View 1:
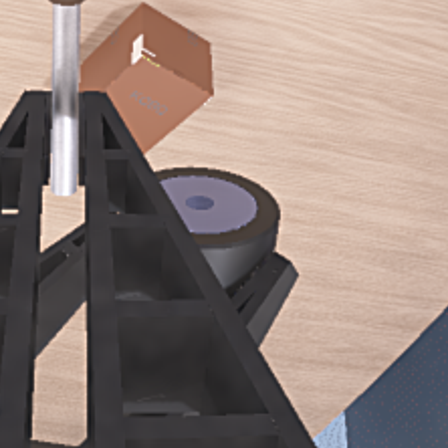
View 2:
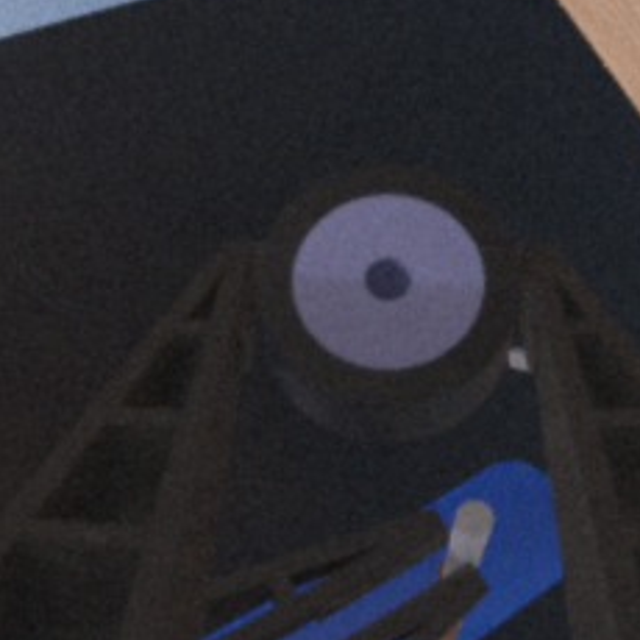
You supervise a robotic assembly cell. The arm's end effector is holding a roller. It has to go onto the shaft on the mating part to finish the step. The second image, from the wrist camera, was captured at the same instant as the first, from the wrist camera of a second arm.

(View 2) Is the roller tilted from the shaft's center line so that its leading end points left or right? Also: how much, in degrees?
0°
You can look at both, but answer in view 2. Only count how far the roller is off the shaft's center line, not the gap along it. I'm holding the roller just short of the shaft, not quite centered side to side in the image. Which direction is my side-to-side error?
Leftward.
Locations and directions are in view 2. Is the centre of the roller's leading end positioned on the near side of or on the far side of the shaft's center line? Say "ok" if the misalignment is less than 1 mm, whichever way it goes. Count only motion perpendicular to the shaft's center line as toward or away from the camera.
Far side
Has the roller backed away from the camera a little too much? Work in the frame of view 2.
Yes
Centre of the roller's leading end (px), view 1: (199, 202)
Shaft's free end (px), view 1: (63, 189)
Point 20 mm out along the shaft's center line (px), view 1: (62, 263)
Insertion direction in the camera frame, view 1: [0.01, -0.93, -0.36]
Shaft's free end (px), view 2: (474, 518)
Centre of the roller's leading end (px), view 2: (388, 328)
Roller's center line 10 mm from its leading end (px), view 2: (388, 302)
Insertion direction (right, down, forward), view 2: [0.01, 0.46, 0.89]
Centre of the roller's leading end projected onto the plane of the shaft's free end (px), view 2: (388, 342)
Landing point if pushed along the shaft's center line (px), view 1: (201, 180)
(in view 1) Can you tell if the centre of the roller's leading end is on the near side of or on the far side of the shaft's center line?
Far side
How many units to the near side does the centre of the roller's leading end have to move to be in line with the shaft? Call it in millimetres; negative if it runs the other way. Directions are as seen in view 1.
7.8
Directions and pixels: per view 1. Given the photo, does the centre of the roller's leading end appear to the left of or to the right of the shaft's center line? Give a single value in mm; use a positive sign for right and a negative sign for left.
31.4
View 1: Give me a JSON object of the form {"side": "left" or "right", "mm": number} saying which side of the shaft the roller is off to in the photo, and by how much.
{"side": "right", "mm": 31.4}
